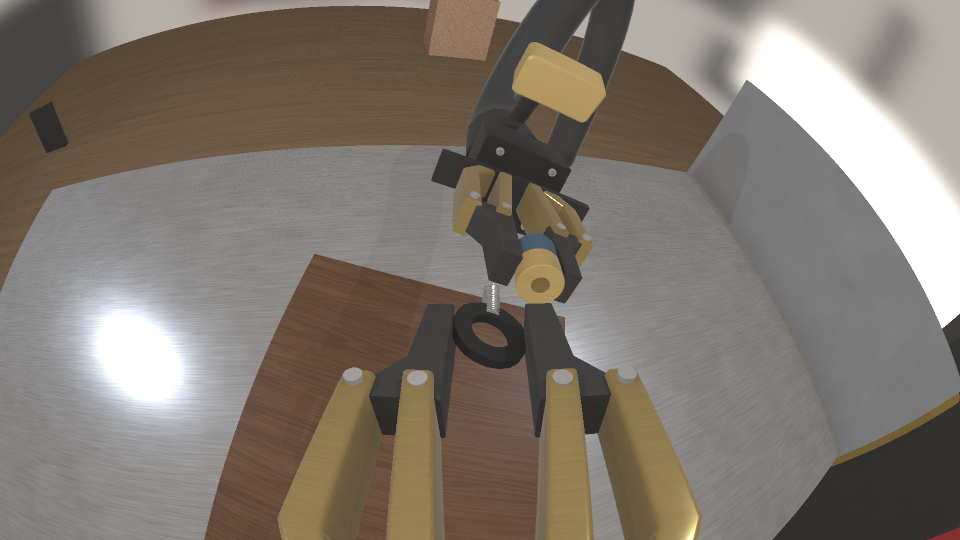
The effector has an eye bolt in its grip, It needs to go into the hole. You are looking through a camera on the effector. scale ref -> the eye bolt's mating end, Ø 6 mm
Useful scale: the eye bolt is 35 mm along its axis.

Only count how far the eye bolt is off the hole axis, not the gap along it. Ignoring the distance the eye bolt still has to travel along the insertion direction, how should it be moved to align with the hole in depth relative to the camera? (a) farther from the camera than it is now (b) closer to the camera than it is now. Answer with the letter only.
a
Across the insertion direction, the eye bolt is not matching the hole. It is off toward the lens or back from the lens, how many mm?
Toward the lens, 5.2 mm.
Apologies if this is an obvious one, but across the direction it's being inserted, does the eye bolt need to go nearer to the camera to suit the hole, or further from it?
further
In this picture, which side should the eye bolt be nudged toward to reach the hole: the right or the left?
It should be nudged toward the right.
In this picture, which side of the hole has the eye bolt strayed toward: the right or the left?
It has strayed toward the left.
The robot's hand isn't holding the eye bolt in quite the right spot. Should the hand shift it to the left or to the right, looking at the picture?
It should shift it to the right.
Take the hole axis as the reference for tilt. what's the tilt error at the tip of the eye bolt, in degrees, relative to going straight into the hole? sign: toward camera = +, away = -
-2°
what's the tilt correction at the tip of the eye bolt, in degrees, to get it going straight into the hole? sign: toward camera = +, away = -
+2°
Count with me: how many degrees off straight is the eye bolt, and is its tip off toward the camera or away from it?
2 degrees, away from the camera.
